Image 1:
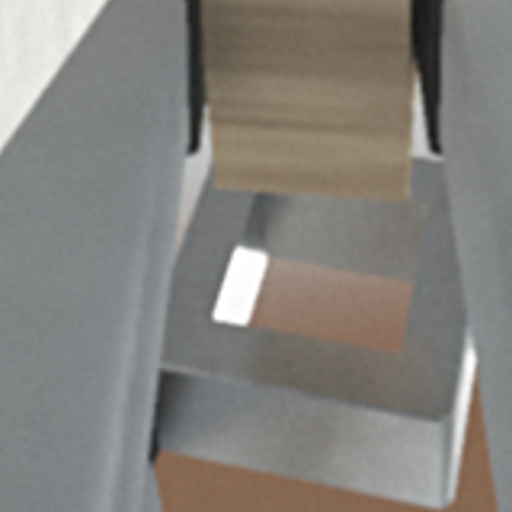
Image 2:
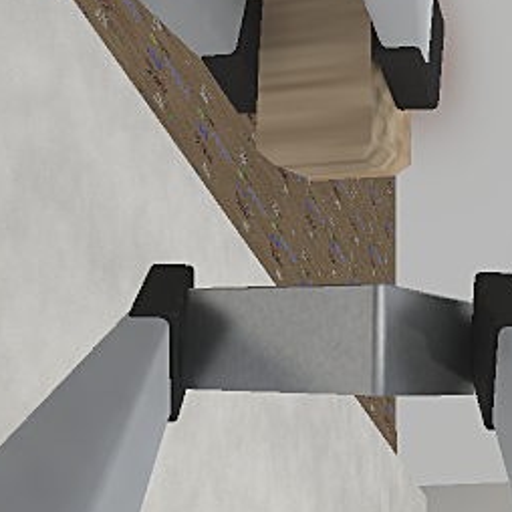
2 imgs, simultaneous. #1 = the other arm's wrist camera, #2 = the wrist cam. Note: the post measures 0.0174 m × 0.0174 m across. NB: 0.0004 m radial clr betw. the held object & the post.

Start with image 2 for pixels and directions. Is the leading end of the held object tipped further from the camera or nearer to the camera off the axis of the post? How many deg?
1° further

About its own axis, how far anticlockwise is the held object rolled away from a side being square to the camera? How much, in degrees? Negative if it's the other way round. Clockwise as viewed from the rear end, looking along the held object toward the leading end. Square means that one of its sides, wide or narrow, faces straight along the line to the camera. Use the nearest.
30

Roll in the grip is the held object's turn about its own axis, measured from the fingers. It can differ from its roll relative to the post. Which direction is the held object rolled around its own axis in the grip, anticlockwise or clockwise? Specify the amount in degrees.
30° anticlockwise

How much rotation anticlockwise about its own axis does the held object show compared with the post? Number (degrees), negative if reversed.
7
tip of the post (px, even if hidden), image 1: (321, 135)
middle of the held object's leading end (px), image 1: (326, 257)
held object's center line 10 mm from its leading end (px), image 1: (328, 323)
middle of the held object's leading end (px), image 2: (334, 295)
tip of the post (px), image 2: (335, 170)
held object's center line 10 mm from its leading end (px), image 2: (333, 369)
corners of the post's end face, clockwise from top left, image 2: (274, 164), (362, 158), (394, 175), (312, 180)
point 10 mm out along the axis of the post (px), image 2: (334, 239)
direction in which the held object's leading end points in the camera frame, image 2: [0.02, -0.96, 0.29]
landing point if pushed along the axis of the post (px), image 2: (336, 170)
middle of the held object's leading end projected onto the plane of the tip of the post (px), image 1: (321, 132)
